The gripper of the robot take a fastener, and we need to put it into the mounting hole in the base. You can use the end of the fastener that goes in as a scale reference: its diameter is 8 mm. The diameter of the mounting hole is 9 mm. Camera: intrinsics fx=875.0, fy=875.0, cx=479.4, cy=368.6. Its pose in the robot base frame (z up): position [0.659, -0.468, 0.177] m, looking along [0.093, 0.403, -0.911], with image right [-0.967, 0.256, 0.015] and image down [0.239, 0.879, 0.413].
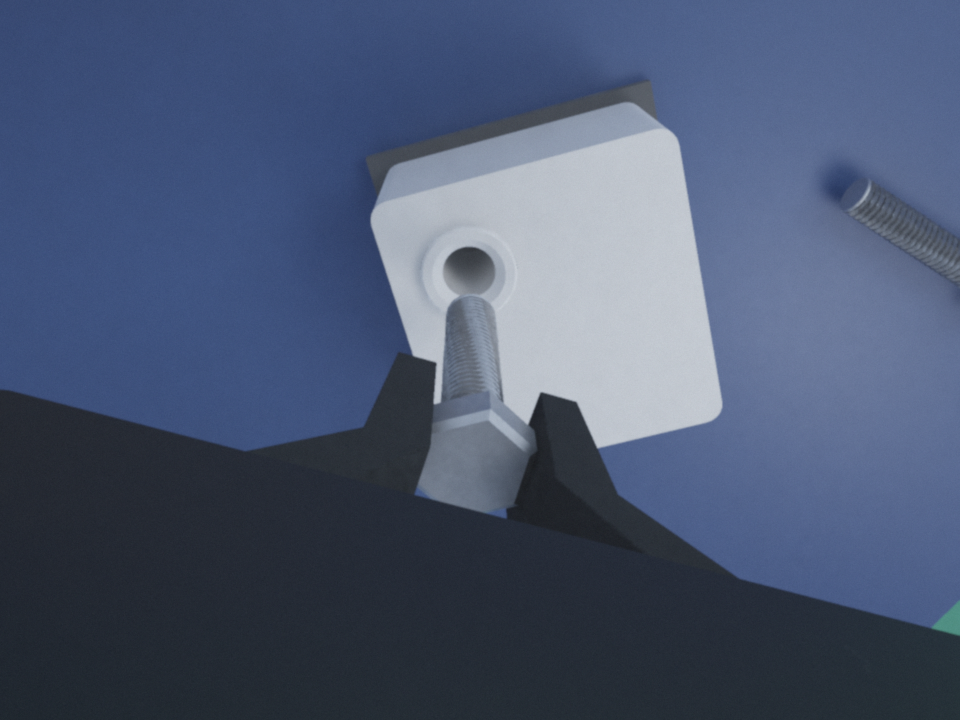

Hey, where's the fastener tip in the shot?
[470, 316]
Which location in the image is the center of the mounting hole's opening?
[469, 275]
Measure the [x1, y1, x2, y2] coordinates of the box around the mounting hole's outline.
[442, 249, 495, 300]
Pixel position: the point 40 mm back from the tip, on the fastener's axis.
[472, 441]
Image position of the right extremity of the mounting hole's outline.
[495, 274]
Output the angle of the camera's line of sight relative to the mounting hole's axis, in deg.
18°
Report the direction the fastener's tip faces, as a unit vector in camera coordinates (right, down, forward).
[-0.02, -0.41, 0.91]
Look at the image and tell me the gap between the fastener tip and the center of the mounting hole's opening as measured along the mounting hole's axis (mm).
12.6 mm
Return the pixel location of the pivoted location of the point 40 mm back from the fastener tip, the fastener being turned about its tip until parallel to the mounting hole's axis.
[472, 441]
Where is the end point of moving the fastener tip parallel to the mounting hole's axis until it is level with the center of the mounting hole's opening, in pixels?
[470, 289]
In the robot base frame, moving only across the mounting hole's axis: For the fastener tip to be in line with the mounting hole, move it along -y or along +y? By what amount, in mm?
-y, 2.5 mm
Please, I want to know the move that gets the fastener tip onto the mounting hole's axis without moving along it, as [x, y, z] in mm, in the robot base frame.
[-0.5, -2.5, 0.0]
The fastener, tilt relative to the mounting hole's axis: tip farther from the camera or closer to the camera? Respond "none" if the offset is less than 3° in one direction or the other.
none
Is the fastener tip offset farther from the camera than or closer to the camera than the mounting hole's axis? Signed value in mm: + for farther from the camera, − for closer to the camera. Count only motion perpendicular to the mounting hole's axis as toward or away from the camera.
2.6
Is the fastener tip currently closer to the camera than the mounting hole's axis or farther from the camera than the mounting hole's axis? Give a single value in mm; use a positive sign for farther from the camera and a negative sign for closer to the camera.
2.6
